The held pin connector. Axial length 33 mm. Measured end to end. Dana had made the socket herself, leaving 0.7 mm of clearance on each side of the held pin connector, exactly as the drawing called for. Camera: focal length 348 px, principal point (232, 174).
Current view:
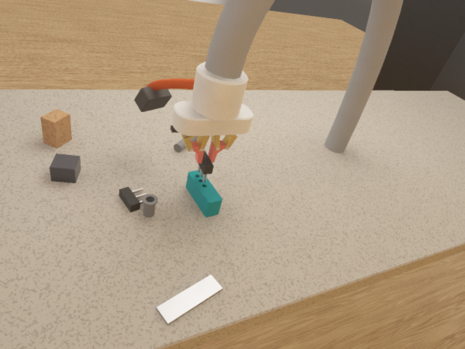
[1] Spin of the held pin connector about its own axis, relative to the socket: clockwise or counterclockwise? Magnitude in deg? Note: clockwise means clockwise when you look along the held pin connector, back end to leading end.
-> Clockwise, 8°
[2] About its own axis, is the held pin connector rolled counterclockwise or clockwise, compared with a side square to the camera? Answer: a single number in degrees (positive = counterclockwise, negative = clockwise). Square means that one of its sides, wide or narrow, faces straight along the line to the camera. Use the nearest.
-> 26
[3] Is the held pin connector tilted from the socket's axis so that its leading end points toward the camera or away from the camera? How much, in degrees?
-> 0°
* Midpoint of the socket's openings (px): (200, 180)
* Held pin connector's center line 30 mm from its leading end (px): (204, 160)
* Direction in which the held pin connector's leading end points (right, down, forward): [-0.21, 0.78, 0.59]
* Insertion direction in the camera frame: [-0.21, 0.77, 0.60]
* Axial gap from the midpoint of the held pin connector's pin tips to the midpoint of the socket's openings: 7.7 mm
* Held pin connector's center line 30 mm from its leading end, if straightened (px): (204, 160)
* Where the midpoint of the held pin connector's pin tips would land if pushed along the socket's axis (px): (200, 180)
